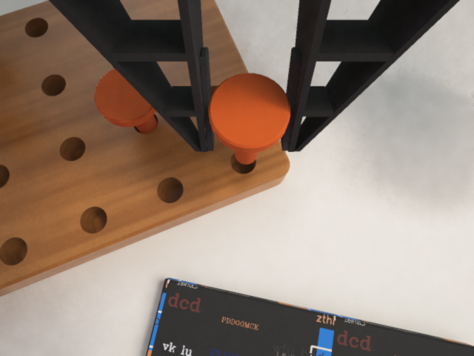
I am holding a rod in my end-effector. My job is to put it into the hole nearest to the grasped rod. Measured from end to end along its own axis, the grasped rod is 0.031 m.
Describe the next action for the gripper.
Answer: Move the rod 0.7 mm left. Then push it straight in.
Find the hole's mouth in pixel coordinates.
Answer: (243, 161)
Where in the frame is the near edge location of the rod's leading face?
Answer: (245, 164)
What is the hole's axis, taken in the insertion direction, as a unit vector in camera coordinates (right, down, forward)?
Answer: [0.00, 0.24, 0.97]
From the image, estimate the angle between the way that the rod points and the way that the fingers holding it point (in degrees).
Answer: 30°
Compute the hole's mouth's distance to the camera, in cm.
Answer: 10.9 cm
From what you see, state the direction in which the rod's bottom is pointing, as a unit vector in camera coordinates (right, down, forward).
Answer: [0.00, 0.24, 0.97]
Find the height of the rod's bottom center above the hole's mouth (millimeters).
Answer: 7.7 mm
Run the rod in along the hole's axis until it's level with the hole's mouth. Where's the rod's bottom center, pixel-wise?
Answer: (245, 161)
